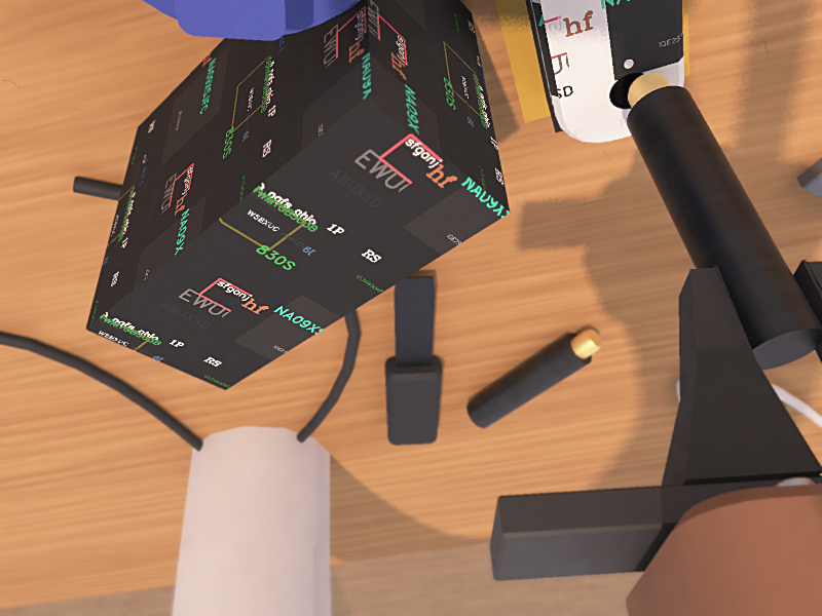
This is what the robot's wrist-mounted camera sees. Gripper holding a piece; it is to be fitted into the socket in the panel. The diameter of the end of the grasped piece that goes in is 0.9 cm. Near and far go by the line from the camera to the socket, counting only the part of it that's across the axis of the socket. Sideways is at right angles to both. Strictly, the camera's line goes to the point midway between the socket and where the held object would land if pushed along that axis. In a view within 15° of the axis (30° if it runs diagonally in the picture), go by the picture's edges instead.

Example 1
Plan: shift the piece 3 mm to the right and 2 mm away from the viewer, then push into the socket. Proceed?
No. That move goes the wrong way. Tilt the piece's back end 4° to the left and 8° toward the viewer, pivoting on its tip. Shift the piece 3 mm to the left and 2 mm away from the viewer. Then slide it straight in.
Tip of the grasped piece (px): (645, 86)
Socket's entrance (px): (631, 91)
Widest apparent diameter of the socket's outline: 44 px
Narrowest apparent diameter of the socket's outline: 31 px
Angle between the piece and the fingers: 9°
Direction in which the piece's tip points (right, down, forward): [-0.18, -0.83, 0.52]
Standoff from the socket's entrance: 3 mm
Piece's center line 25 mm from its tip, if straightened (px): (676, 162)
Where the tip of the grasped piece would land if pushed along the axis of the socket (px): (642, 79)
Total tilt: 9°
